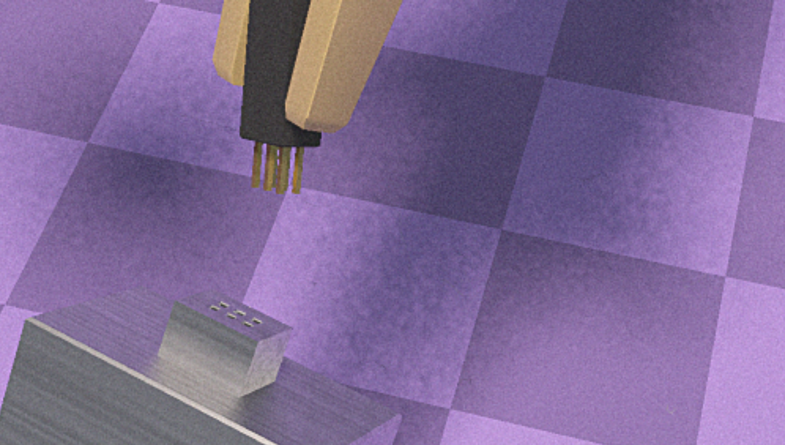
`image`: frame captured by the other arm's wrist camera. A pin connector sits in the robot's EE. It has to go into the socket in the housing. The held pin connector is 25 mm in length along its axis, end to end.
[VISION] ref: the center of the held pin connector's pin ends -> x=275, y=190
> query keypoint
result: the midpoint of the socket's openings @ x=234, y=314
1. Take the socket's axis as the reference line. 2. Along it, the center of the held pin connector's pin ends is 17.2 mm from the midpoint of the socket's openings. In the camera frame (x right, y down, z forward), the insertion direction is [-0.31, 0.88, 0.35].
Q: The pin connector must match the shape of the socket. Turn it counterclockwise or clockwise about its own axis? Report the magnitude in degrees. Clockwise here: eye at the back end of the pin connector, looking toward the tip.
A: counterclockwise, 27°
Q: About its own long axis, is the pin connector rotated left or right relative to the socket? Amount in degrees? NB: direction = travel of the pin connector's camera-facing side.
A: left, 27°
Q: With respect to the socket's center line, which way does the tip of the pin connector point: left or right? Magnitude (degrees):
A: right, 13°
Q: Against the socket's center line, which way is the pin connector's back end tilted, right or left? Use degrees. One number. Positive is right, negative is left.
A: -13
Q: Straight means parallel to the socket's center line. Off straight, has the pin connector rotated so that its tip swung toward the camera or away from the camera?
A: Toward the camera
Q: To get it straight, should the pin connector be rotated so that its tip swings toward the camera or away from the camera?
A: Away from the camera
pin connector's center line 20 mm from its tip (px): x=289, y=25
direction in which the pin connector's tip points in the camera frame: [-0.09, 0.96, 0.25]
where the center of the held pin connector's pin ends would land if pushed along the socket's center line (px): x=234, y=314
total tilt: 15°
